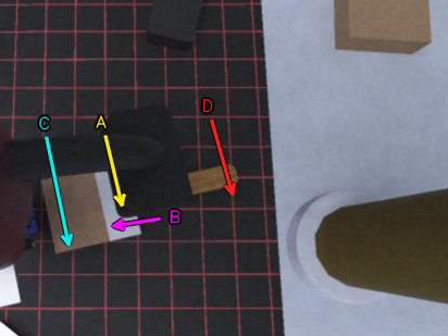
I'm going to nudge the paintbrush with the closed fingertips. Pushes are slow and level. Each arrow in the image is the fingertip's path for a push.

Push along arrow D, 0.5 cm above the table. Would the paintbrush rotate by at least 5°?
Yes.
